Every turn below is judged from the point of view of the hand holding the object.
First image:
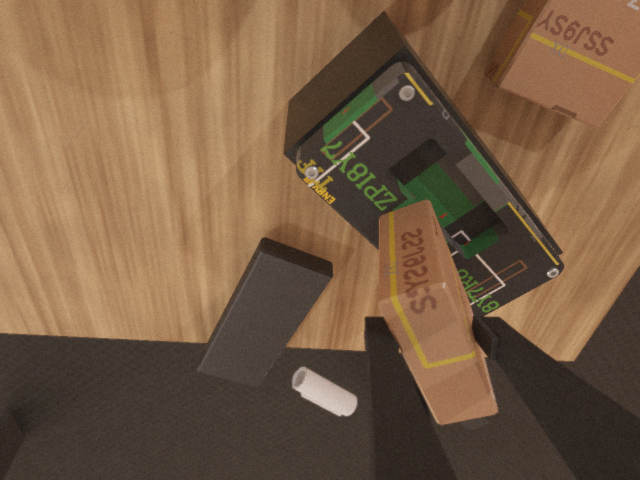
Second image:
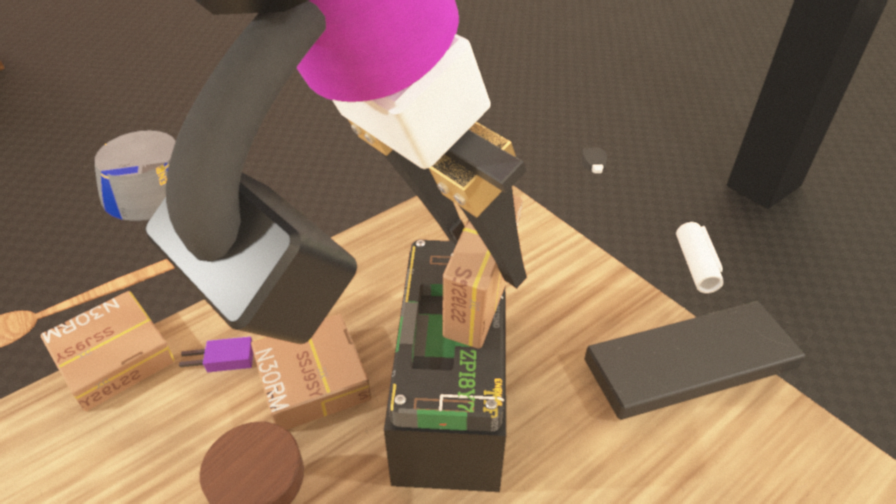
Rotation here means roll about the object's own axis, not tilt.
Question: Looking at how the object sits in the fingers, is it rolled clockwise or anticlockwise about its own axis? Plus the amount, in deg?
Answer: anticlockwise, 26 degrees
